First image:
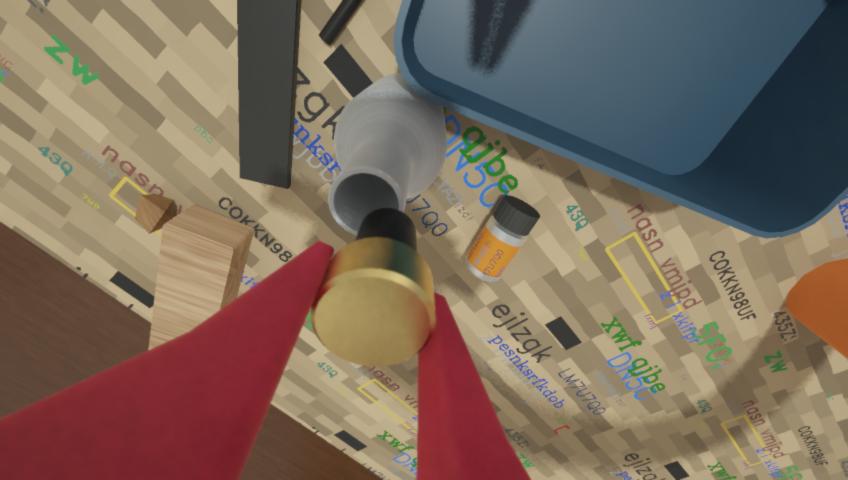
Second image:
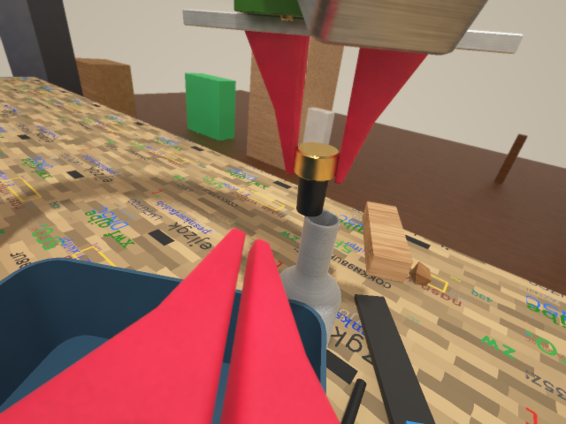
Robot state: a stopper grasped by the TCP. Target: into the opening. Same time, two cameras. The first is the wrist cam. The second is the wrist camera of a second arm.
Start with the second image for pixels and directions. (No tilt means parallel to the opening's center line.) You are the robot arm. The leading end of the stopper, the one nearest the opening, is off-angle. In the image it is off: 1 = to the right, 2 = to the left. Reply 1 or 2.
1
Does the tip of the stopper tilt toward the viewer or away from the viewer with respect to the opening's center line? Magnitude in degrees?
2° away
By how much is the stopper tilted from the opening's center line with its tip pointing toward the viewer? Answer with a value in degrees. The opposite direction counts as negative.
-2
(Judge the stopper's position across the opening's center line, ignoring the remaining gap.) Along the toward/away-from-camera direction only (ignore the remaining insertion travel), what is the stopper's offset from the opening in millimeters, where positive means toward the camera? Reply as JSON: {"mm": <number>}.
{"mm": -5.3}
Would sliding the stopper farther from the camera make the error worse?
Yes
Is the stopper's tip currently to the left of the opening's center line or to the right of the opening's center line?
Left
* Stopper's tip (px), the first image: (387, 233)
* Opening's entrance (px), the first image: (366, 204)
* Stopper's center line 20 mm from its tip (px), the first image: (381, 275)
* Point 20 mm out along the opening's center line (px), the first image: (349, 243)
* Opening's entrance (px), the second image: (322, 217)
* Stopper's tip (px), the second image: (309, 209)
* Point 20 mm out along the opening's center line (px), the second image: (329, 184)
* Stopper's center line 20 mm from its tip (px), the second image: (313, 177)
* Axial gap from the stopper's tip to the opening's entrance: 0.0005 m
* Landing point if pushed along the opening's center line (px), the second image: (309, 210)
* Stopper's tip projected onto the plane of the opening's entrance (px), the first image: (388, 232)
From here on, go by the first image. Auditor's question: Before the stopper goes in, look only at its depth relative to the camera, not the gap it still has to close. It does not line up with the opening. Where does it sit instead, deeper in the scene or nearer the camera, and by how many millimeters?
Deeper in the scene, 5.9 mm
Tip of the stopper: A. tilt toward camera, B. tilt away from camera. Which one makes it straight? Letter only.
A
